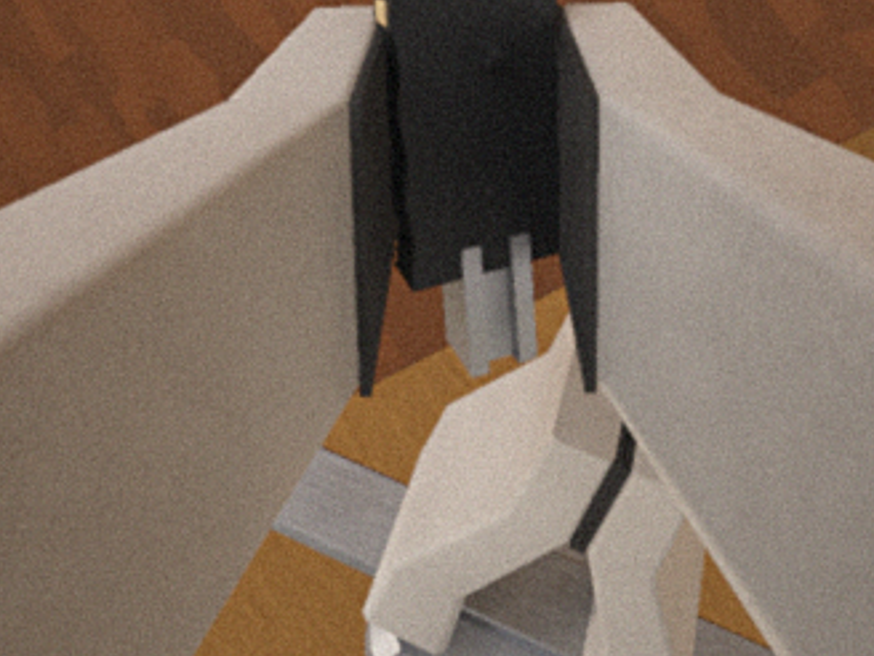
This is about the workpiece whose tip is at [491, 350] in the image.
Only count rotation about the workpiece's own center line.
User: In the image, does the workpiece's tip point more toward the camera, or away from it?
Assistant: away
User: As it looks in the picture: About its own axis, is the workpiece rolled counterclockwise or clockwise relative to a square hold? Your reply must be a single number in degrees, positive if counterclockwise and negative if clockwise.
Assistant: 21
